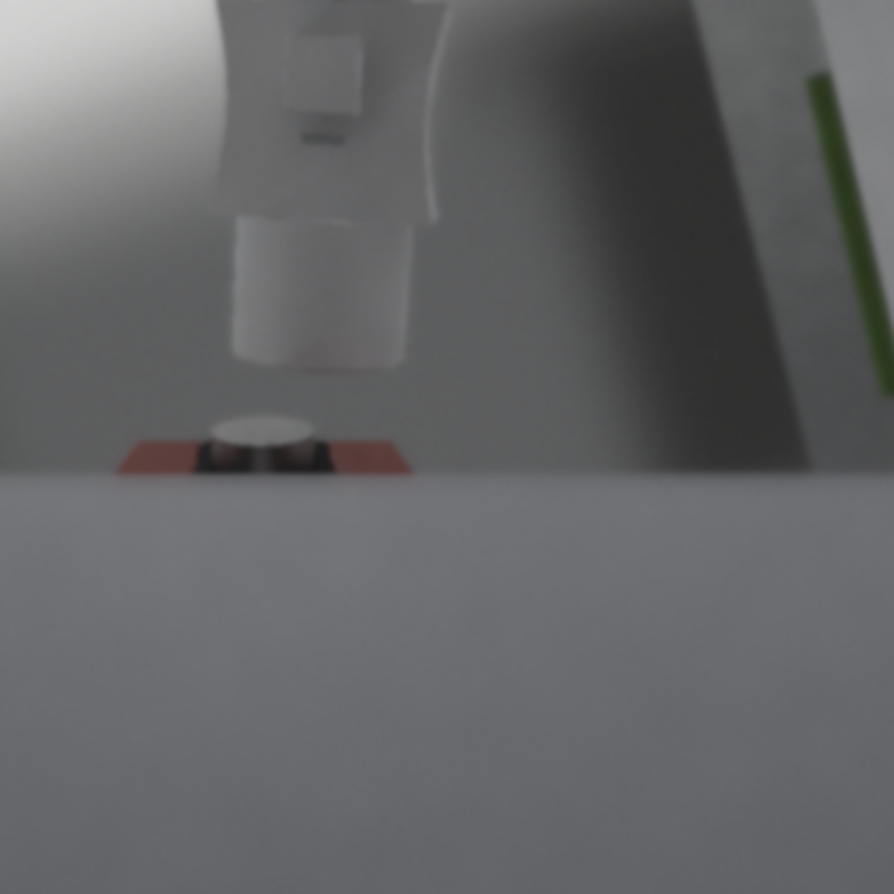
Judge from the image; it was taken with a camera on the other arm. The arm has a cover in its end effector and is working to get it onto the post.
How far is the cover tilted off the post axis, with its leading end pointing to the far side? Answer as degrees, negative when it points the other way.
-2
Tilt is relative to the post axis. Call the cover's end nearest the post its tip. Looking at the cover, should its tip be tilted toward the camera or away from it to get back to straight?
away
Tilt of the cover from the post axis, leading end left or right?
left
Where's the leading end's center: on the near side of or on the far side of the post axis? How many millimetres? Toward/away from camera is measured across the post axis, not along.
far side, 1.2 mm
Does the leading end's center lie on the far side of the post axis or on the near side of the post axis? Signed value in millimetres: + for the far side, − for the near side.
1.2
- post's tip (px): [262, 430]
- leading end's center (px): [317, 356]
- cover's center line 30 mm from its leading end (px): [335, 36]
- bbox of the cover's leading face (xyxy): [232, 340, 403, 373]
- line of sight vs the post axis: 74°
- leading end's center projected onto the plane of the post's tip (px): [318, 426]
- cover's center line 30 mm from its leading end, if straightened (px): [316, 35]
